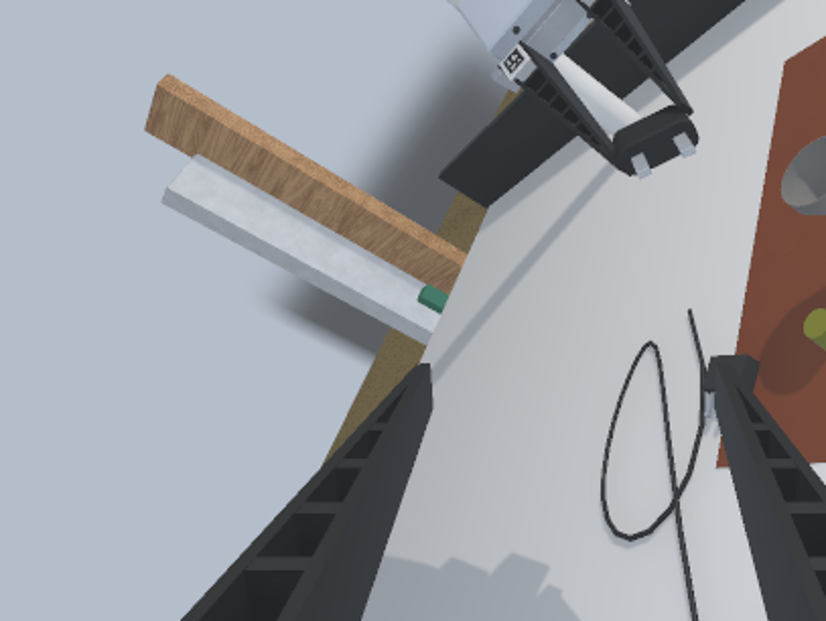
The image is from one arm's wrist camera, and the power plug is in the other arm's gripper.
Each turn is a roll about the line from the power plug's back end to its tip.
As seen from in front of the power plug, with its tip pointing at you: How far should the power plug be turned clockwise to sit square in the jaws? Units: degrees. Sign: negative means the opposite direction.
-22
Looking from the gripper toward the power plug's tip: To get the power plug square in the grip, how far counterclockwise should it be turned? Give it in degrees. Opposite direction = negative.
-22
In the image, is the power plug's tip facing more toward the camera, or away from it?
toward
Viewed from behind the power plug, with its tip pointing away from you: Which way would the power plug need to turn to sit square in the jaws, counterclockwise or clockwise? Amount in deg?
22° clockwise
